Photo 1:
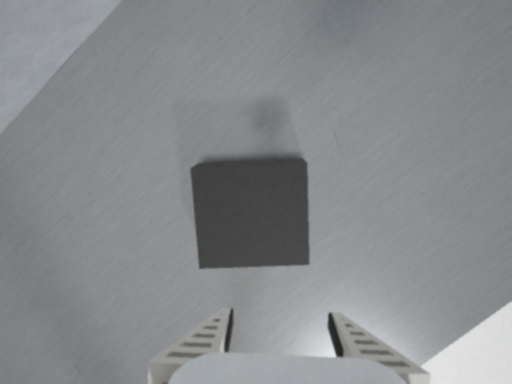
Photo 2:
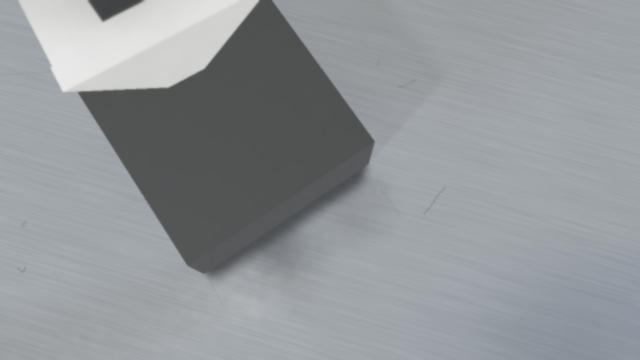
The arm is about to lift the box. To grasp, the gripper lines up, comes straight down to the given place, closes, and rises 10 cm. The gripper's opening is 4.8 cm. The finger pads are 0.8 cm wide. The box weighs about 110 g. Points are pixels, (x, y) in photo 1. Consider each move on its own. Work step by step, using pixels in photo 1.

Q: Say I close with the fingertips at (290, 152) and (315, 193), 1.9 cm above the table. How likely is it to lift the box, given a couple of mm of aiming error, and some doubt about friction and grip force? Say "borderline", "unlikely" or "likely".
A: Way in: clear.
The fingers overlap it by 2.1 cm from their tips.
They meet a corner or a slope.
That's too steep for friction to hold.
Answer: unlikely

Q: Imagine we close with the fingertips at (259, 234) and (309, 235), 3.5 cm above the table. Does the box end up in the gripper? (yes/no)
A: Way in: a finger hits the box at (258, 239).
Answer: no
